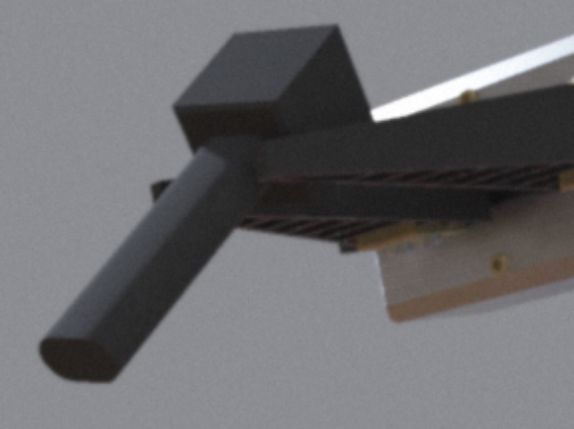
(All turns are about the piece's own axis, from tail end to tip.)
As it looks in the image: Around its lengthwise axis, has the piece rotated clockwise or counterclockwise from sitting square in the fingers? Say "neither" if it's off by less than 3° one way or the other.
Clockwise
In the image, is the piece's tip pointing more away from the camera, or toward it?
Toward
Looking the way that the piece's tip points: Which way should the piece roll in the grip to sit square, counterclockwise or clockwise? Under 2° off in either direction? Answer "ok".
Clockwise
